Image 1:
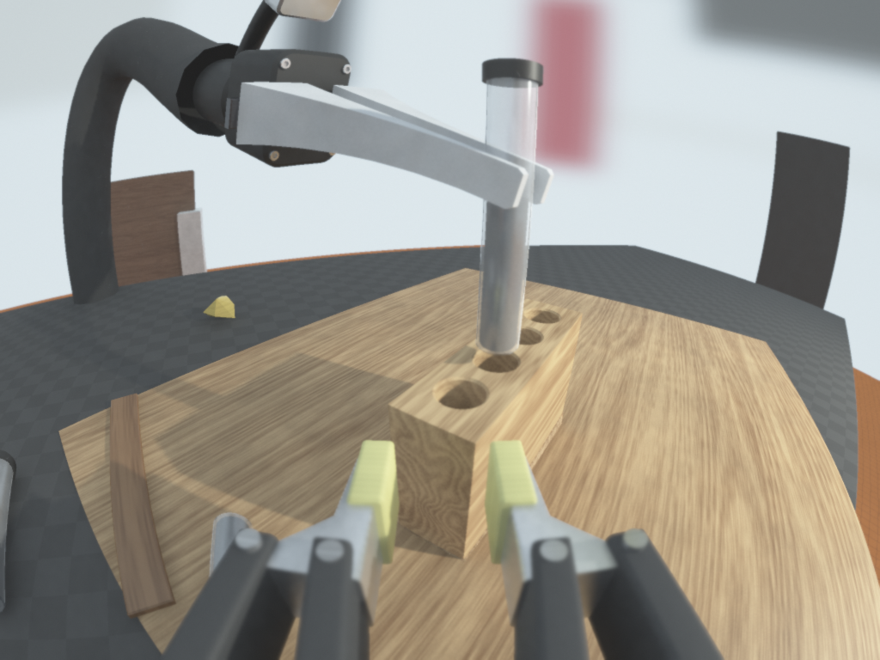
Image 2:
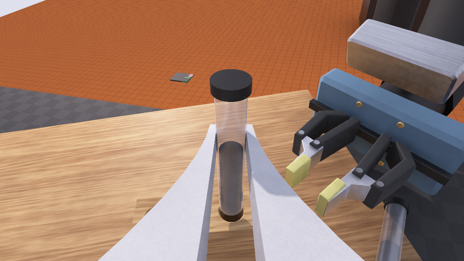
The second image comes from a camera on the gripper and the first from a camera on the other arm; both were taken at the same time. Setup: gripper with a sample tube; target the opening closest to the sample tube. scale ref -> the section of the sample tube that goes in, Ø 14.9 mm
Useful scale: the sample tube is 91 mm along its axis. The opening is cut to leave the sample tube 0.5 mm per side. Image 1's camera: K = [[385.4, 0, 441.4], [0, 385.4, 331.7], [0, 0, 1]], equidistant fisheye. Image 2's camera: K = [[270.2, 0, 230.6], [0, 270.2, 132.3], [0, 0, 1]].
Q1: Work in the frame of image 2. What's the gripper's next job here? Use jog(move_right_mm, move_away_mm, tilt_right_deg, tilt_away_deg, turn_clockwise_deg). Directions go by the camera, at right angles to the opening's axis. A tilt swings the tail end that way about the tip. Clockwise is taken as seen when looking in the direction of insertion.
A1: jog(0.2, 0.3, 0, 0, 0)
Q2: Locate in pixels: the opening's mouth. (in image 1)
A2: (496, 359)
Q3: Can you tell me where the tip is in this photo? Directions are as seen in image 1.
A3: (496, 345)
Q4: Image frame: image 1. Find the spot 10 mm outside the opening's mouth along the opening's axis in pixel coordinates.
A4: (498, 334)
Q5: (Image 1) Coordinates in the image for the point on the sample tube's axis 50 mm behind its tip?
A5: (507, 198)
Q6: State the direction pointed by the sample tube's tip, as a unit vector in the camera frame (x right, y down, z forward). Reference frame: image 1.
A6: [-0.02, 0.90, 0.44]
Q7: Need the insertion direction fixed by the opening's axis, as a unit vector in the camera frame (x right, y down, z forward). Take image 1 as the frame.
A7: [-0.02, 0.90, 0.44]
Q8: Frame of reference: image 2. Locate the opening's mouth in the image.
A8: (231, 210)
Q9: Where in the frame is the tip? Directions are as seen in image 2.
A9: (231, 206)
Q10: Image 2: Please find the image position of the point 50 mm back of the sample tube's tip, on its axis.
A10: (231, 149)
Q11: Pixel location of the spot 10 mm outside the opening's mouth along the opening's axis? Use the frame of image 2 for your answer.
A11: (231, 201)
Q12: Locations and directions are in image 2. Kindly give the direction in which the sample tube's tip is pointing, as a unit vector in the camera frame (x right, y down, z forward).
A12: [0.00, 0.76, 0.65]
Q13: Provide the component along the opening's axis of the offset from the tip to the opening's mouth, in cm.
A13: 0.52 cm
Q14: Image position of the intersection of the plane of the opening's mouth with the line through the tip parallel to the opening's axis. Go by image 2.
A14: (231, 210)
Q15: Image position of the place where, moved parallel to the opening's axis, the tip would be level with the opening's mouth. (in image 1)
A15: (495, 359)
